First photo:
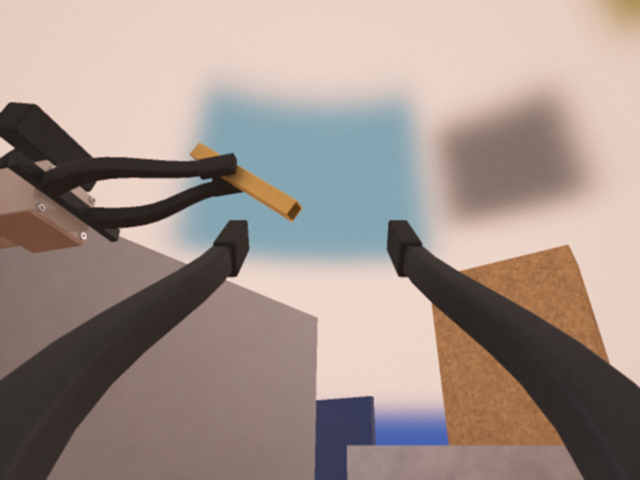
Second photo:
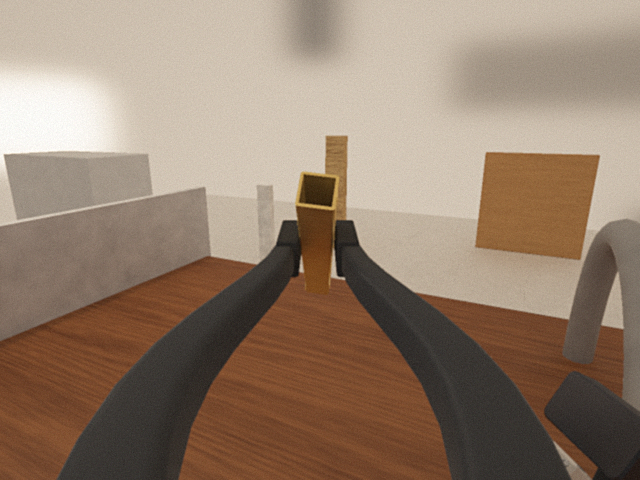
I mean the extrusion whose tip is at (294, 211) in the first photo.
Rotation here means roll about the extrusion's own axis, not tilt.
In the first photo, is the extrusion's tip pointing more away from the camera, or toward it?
Toward
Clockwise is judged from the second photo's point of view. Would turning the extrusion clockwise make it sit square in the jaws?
No
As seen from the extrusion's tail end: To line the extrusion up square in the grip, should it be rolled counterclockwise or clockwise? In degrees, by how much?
Counterclockwise, 8°
